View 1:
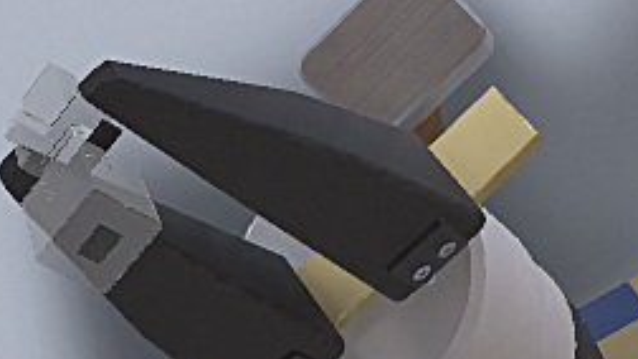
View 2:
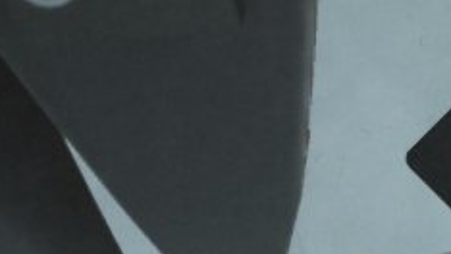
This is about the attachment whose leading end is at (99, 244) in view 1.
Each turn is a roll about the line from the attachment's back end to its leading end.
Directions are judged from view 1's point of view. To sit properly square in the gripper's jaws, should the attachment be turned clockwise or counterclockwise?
clockwise
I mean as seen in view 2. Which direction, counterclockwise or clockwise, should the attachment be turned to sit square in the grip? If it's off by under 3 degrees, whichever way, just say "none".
counterclockwise
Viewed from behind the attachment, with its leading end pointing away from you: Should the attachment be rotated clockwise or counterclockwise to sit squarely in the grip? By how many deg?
counterclockwise, 7.7 degrees
